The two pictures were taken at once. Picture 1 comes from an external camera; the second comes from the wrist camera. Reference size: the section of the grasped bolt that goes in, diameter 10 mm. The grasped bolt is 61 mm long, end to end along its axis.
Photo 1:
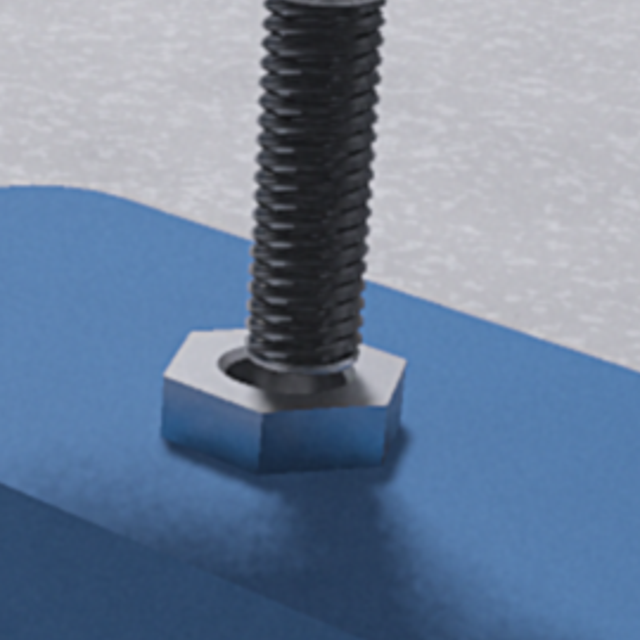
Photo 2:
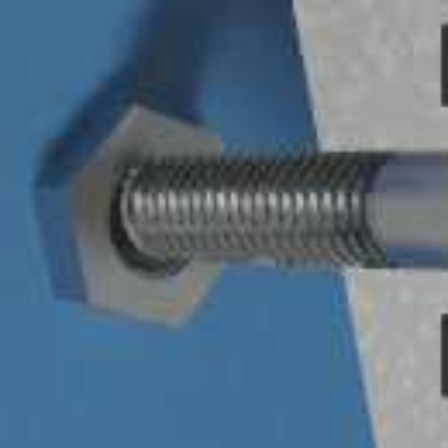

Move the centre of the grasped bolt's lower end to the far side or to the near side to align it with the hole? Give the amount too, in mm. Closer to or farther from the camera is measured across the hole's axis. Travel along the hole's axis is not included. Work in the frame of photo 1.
Far side, 0.4 mm
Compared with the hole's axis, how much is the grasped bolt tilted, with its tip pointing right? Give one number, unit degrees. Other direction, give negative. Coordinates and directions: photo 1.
1
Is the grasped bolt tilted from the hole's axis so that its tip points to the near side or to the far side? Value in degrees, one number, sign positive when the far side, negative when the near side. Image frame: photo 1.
2
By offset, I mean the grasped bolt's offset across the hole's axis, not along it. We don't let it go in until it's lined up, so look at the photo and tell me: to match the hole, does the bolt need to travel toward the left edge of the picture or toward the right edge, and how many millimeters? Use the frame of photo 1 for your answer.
Toward the left edge, 1.2 mm
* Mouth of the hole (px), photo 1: (286, 367)
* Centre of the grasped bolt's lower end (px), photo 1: (302, 354)
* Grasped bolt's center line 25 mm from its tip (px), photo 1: (320, 64)
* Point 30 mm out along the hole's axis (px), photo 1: (313, 15)
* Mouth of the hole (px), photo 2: (157, 217)
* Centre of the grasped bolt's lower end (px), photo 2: (160, 206)
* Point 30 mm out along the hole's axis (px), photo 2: (384, 229)
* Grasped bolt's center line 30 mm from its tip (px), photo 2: (399, 209)
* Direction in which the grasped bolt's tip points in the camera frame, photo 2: [-0.69, 0.02, 0.72]
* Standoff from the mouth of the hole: 1.4 mm
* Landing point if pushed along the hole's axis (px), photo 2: (150, 206)
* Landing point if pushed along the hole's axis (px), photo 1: (301, 370)
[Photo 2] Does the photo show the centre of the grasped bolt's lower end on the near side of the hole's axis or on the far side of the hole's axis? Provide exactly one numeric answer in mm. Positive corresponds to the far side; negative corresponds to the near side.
-0.9
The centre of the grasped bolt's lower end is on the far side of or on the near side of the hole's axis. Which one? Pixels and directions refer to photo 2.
Near side
